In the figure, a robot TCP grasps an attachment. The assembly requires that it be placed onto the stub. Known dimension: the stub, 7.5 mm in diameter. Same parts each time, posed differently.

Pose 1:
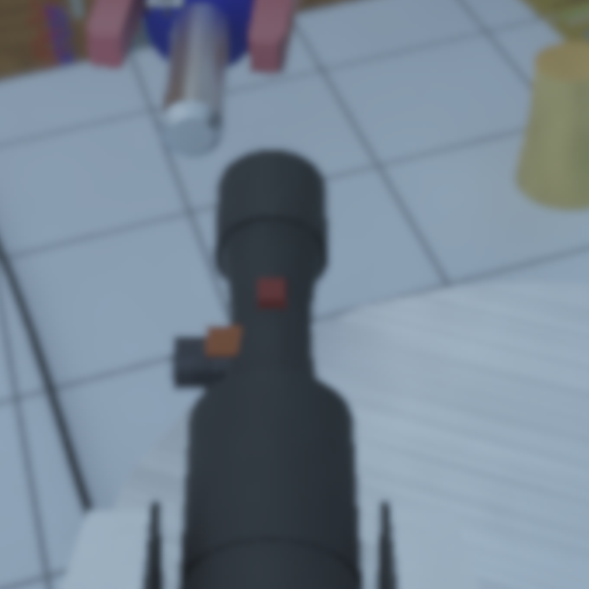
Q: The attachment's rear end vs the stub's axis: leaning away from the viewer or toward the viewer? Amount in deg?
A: Away, 9.0°
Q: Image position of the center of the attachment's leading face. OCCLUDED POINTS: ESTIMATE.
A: [271, 189]
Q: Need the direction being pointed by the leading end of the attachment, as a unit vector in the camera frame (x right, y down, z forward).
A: [0.00, -0.62, 0.79]

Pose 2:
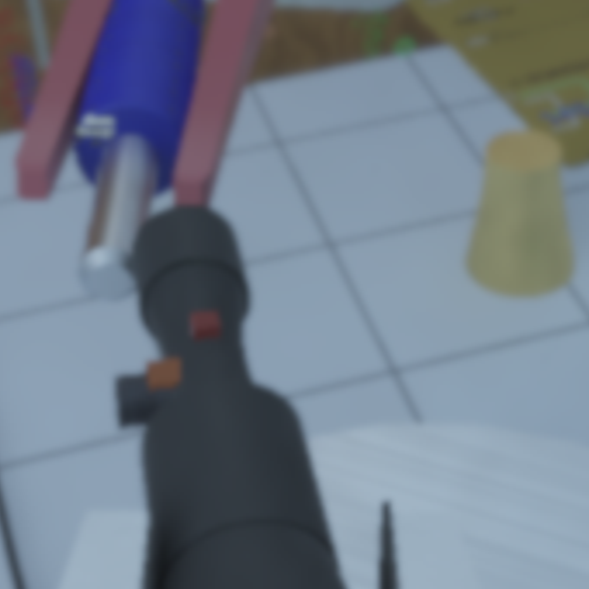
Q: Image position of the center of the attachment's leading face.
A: [184, 248]
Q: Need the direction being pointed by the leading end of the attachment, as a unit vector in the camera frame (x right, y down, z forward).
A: [-0.16, -0.47, 0.87]

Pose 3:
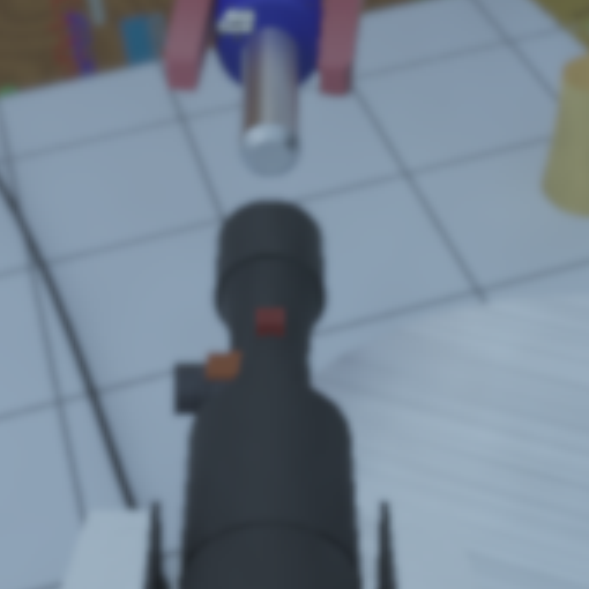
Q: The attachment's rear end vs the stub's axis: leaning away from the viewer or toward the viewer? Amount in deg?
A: 0.0°
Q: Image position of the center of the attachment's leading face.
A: [270, 242]
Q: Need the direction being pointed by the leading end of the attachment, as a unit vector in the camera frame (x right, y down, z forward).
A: [0.00, -0.49, 0.87]

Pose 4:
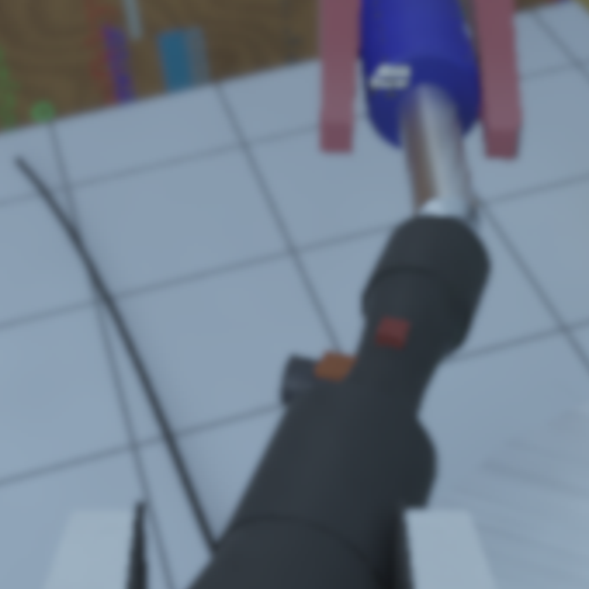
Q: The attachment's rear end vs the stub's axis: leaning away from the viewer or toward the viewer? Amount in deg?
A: Toward, 4.6°
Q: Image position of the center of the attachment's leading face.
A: [438, 258]
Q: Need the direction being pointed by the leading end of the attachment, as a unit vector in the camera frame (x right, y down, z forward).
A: [0.32, -0.45, 0.83]

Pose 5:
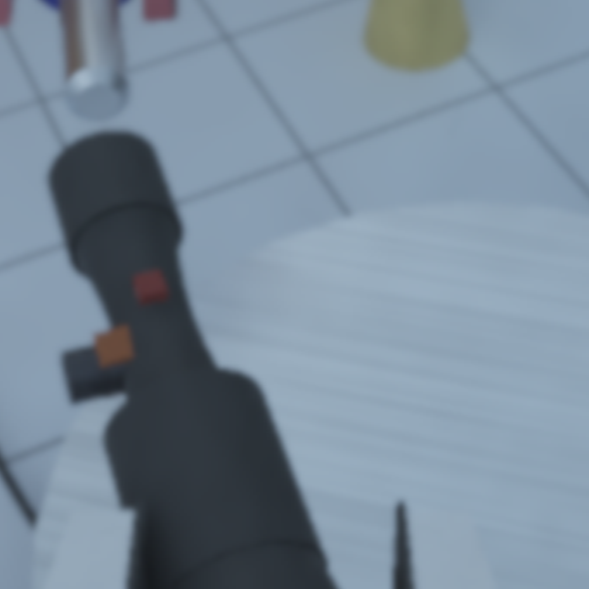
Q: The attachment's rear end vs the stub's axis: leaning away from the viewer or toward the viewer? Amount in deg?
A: Away, 8.0°
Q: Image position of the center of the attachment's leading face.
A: [102, 169]
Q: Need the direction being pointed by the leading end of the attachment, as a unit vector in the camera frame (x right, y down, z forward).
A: [-0.30, -0.67, 0.68]

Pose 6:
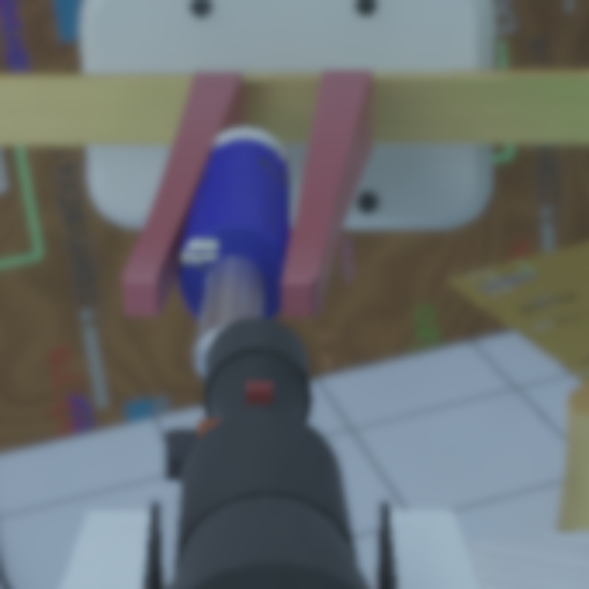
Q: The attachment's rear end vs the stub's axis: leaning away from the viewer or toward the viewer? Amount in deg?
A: Toward, 2.1°
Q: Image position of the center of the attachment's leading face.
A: [256, 365]
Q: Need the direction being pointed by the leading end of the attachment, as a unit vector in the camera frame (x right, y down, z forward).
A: [-0.03, -0.18, 0.98]

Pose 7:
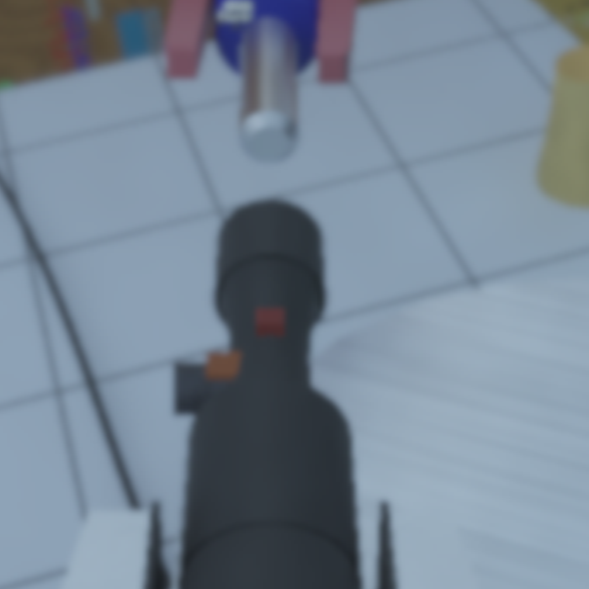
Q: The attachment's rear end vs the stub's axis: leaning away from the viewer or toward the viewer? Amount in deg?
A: Toward, 0.2°
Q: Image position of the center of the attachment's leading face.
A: [270, 242]
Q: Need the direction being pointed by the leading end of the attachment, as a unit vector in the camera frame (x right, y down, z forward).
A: [0.00, -0.49, 0.87]

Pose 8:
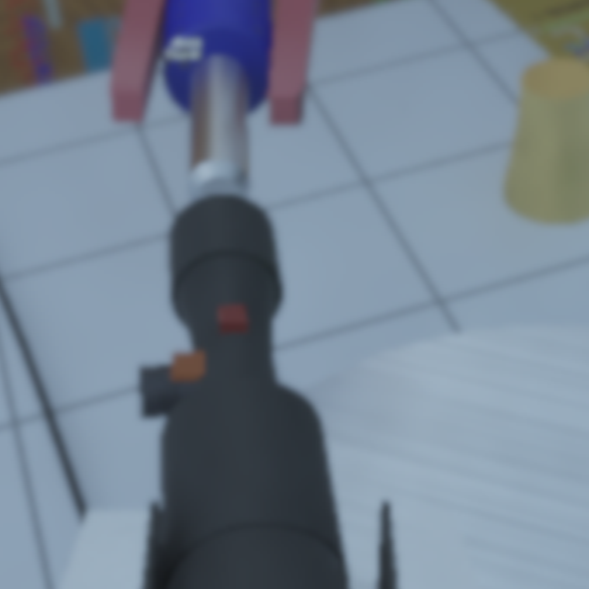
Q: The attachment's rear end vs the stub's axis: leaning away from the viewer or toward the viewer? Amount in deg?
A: Away, 0.6°
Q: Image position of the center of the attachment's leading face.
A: [221, 237]
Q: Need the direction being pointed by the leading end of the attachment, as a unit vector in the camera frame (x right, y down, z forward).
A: [-0.09, -0.50, 0.86]
